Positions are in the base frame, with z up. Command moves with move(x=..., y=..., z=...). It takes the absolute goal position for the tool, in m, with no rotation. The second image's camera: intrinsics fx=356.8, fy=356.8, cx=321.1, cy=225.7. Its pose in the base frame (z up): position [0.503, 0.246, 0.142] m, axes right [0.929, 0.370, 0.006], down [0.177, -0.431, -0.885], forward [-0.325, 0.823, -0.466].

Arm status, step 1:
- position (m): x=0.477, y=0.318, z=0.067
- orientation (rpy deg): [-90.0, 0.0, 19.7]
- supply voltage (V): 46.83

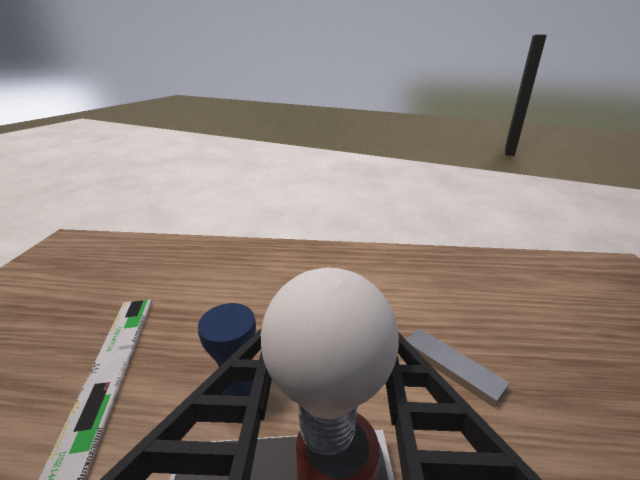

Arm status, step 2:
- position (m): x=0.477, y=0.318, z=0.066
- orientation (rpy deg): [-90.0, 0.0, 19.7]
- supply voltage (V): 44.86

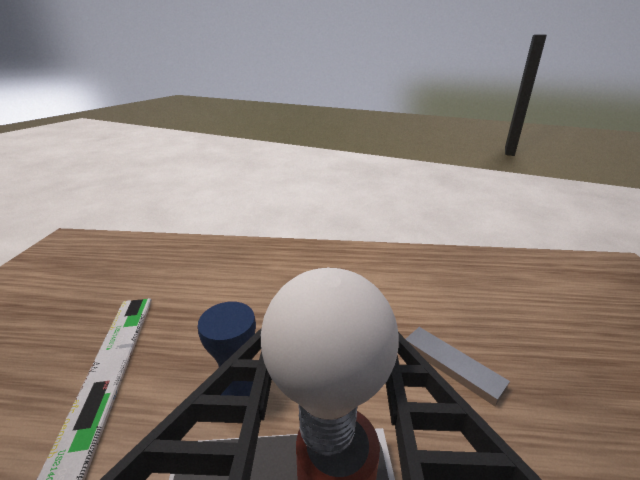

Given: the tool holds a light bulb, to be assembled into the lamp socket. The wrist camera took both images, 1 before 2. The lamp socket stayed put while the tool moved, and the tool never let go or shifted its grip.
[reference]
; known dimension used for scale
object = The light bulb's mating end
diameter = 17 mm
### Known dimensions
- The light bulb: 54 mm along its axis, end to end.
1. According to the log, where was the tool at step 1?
x=0.477, y=0.318, z=0.067
